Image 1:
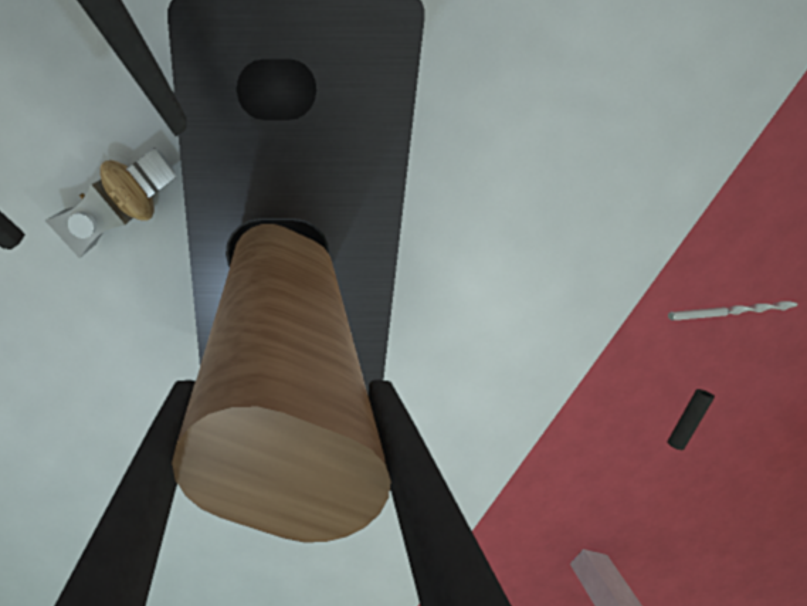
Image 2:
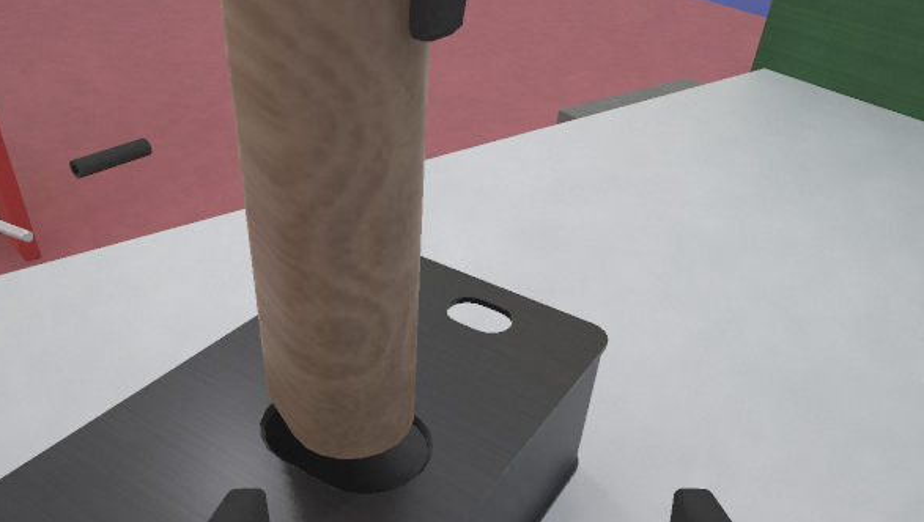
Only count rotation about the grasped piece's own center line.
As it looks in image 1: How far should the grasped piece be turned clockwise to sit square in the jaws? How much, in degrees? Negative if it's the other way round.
-25
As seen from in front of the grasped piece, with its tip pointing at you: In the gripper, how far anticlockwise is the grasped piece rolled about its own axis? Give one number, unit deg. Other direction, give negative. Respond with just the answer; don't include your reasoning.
+25
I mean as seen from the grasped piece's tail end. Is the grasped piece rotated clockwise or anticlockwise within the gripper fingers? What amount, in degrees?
clockwise, 25°
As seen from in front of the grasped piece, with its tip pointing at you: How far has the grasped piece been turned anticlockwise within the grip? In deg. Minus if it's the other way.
+25
